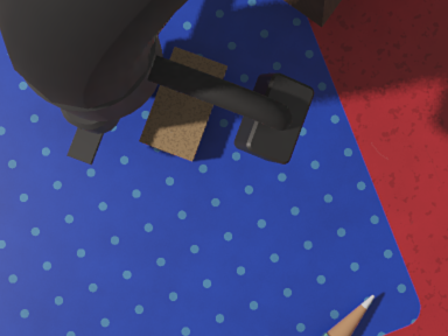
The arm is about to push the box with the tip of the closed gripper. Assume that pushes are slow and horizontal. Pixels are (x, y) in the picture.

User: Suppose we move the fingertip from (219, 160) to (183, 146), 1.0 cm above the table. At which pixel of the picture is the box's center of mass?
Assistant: (183, 104)

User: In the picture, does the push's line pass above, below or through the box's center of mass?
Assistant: Below it

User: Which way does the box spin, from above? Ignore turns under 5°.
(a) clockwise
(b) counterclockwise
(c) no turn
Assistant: a
